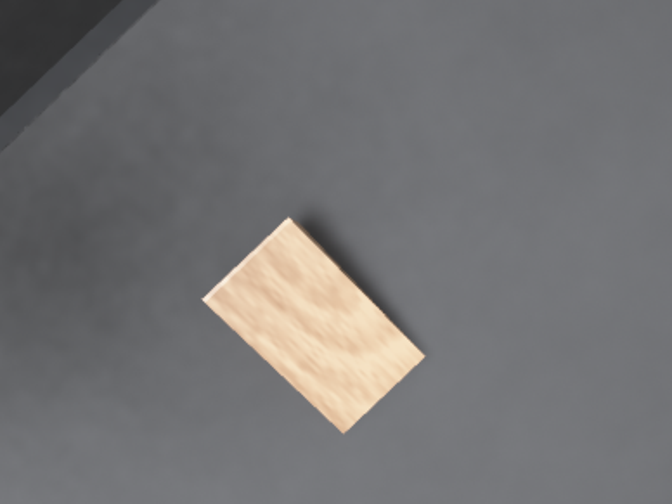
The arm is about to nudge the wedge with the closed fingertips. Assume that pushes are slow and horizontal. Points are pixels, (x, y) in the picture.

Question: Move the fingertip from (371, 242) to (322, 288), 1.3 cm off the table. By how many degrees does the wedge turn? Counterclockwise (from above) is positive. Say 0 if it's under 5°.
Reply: 0
